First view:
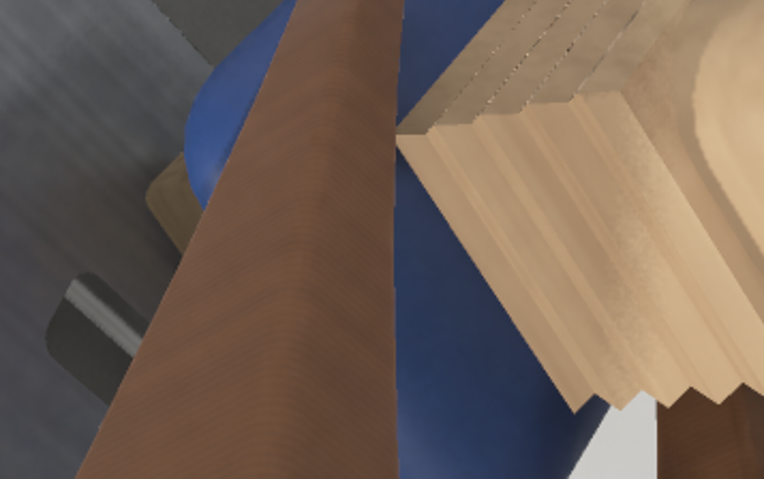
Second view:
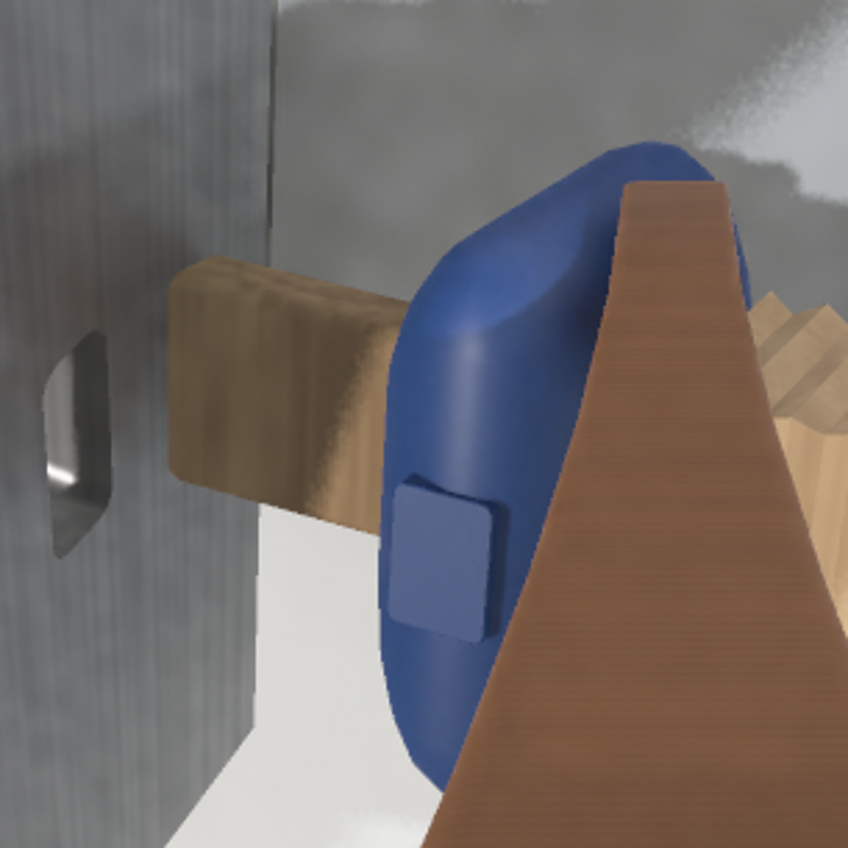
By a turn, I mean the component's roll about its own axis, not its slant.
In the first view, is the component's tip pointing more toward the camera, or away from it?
Away

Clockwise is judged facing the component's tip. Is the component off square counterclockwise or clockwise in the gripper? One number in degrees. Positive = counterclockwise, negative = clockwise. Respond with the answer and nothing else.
16
